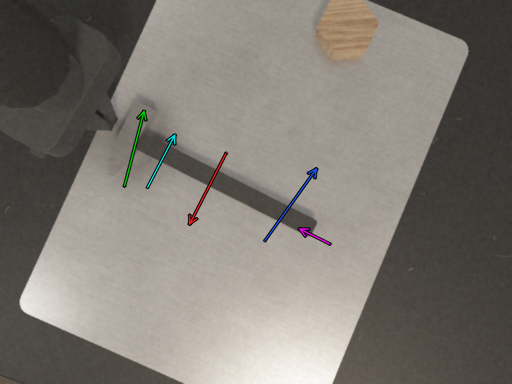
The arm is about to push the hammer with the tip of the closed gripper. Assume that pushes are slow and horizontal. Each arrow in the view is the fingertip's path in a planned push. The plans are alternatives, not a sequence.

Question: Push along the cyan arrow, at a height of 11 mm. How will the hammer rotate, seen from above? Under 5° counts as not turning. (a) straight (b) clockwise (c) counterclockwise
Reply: c

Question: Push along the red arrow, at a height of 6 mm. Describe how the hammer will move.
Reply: It slides, and turns clockwise by about 40° (seen from above).

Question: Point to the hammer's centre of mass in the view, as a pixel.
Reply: (146, 141)
